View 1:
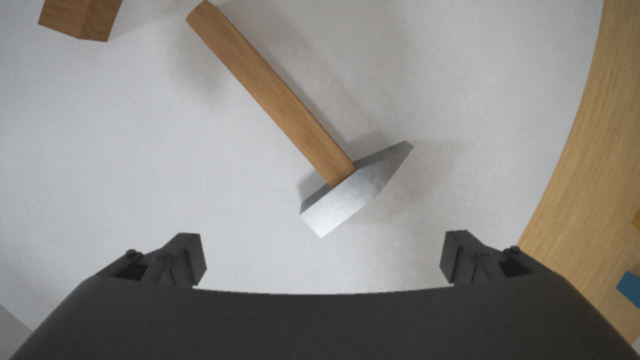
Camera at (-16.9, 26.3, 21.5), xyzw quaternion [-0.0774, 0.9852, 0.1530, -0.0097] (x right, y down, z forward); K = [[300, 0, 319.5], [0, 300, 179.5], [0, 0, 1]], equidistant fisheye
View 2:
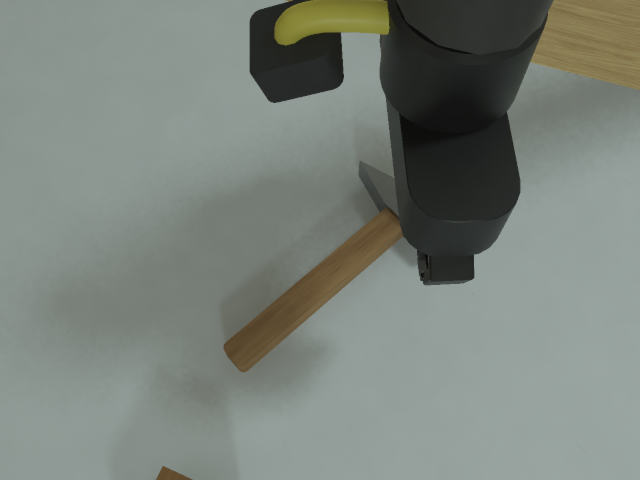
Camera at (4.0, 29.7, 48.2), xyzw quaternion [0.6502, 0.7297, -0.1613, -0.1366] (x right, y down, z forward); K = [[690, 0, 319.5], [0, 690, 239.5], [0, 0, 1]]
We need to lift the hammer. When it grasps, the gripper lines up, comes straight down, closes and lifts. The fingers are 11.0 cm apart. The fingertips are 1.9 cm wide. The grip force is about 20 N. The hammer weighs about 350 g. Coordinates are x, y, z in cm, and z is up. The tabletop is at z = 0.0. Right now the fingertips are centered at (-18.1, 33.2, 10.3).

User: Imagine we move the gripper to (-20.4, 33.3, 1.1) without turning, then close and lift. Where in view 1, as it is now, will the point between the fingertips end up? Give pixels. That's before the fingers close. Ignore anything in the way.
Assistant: (353, 192)

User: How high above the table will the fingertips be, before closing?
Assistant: 1.1 cm

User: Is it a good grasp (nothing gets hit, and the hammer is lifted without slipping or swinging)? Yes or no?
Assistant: Yes
